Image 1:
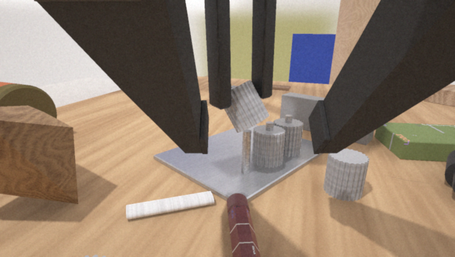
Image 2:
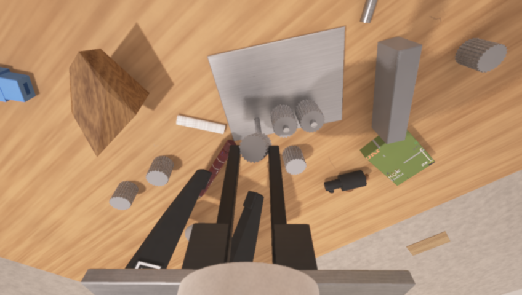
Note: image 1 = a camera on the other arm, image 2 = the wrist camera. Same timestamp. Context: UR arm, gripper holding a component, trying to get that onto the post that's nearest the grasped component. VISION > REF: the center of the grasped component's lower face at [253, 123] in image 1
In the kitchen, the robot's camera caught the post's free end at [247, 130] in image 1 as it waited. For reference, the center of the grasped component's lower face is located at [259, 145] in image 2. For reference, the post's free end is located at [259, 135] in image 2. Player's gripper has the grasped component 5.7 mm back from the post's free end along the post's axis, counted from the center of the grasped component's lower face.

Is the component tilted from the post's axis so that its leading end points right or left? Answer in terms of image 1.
right

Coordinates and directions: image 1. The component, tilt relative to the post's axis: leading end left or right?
right

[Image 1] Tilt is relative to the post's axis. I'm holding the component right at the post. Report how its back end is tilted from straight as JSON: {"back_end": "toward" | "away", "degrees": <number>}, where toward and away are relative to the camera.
{"back_end": "away", "degrees": 11}

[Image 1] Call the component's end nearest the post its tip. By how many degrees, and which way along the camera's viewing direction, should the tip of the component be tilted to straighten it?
11° away from the camera

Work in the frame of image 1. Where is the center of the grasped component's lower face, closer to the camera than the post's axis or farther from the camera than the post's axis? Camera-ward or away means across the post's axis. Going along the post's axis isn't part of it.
closer

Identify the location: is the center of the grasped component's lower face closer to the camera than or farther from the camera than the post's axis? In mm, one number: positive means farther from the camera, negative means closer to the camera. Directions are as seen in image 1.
-4

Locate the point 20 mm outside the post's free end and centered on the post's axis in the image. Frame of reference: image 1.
[248, 97]

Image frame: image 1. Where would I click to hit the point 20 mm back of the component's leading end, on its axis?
[236, 92]

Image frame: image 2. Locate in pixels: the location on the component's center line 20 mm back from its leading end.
[253, 148]

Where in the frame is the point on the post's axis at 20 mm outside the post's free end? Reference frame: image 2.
[260, 150]

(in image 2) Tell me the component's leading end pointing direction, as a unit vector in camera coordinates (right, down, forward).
[0.22, -0.14, 0.97]

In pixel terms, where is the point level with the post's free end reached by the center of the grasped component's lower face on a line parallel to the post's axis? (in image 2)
[259, 141]

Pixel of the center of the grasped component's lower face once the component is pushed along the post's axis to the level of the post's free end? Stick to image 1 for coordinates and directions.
[252, 133]
